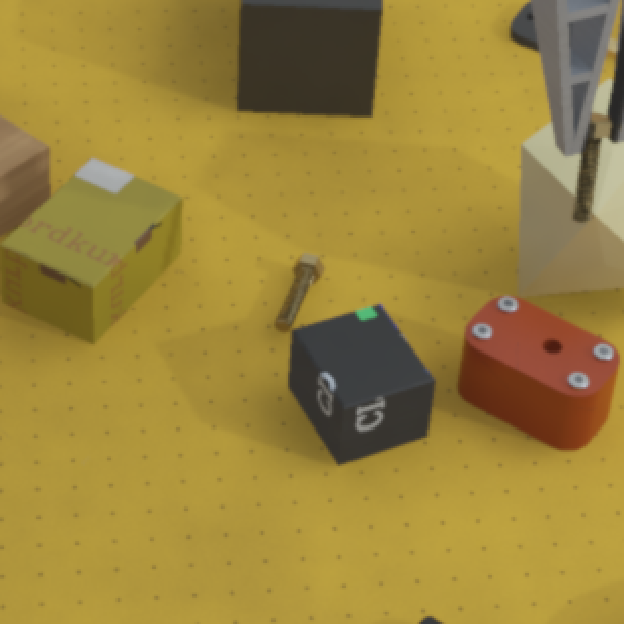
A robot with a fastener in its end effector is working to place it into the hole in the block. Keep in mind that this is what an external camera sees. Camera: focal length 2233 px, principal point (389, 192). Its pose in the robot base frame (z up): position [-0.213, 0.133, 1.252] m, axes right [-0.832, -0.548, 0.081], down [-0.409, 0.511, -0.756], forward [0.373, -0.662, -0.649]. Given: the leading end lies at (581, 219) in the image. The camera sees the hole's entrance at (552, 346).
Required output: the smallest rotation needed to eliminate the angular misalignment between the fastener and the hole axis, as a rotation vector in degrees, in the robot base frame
[-19, -11, 0]
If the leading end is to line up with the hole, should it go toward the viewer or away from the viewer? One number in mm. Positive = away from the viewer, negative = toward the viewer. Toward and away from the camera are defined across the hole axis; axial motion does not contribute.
-0.8
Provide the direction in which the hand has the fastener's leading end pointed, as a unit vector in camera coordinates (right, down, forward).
[-0.10, 0.94, 0.32]
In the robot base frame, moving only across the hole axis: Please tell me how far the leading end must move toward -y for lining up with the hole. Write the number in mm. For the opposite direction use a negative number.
-1.4
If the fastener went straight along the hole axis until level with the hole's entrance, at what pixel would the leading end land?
(558, 345)
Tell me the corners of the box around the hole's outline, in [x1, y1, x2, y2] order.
[542, 339, 562, 353]
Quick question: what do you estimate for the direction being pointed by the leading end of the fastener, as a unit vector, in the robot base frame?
[-0.18, 0.33, -0.93]
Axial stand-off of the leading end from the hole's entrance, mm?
45.3 mm
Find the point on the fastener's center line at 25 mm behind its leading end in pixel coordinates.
(593, 127)
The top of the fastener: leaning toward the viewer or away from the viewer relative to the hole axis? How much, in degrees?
away, 22°
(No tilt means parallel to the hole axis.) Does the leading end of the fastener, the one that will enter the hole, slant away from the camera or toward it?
toward
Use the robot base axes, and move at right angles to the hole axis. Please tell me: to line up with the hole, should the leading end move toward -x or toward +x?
+x
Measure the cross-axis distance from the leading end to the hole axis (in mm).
1.7 mm
